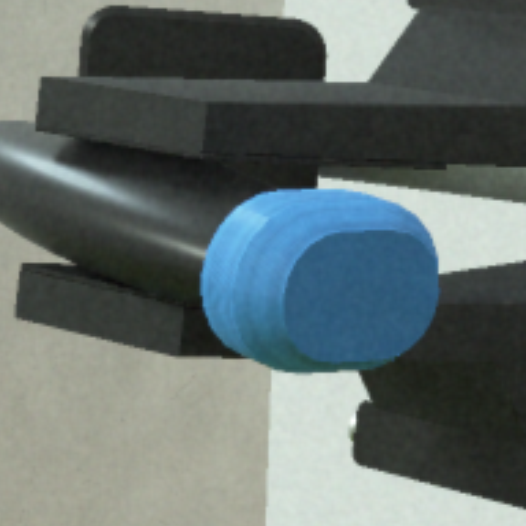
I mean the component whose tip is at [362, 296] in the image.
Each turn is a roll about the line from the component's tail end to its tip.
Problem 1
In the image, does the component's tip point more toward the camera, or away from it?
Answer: toward
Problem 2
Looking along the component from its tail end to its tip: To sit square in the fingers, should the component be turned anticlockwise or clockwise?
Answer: anticlockwise
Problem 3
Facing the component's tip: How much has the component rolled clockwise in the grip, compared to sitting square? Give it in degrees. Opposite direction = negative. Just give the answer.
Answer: -4
